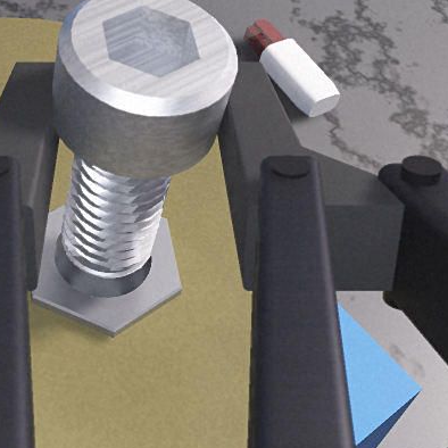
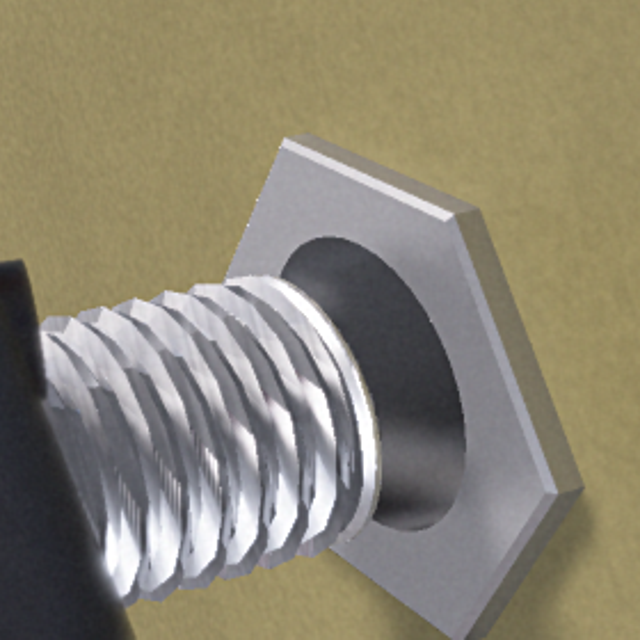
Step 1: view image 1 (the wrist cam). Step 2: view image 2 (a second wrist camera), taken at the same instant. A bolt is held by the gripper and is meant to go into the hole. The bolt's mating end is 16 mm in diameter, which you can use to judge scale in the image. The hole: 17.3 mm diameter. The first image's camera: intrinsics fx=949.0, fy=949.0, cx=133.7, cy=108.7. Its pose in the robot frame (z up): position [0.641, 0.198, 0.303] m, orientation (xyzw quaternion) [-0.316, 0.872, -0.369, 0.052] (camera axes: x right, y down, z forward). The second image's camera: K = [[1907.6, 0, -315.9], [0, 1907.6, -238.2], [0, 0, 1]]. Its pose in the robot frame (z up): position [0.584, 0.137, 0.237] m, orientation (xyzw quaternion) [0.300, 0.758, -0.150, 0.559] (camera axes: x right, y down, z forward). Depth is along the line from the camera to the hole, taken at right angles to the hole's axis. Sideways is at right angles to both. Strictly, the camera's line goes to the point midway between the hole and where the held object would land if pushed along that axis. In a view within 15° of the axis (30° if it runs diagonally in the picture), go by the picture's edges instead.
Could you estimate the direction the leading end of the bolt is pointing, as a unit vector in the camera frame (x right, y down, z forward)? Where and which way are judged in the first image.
[-0.15, 0.68, 0.72]

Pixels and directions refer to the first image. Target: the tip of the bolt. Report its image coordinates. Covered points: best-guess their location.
(106, 241)

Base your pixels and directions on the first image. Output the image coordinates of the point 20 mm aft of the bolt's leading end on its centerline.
(122, 167)

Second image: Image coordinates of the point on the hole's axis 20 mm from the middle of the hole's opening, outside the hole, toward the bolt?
(73, 456)

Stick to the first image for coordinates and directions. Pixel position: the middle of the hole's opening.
(103, 254)

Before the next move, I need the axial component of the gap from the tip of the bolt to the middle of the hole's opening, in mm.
5.0

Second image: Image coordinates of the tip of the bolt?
(299, 405)

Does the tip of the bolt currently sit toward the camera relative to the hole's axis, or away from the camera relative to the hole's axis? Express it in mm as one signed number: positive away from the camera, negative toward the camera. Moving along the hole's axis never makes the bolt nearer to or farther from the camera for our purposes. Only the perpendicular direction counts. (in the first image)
-0.6

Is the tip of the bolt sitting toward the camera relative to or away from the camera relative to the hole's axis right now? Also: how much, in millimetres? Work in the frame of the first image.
0.6 mm toward

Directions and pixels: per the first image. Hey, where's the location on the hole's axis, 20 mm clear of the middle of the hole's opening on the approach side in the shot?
(118, 184)

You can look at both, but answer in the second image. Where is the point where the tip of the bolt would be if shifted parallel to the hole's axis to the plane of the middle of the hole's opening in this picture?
(368, 387)

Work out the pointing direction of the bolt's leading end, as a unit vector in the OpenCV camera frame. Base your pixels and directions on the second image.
[0.94, -0.10, 0.33]

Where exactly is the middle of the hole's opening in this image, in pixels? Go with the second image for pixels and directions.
(362, 381)

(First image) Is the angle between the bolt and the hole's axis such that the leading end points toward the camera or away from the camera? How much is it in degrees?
0°

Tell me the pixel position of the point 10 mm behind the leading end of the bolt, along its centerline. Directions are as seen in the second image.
(154, 442)

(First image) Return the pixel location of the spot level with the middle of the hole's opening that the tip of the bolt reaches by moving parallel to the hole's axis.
(102, 257)

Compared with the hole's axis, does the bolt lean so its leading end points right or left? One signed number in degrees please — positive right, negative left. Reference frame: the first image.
0

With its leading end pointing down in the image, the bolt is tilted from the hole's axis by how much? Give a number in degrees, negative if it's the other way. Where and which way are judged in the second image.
0
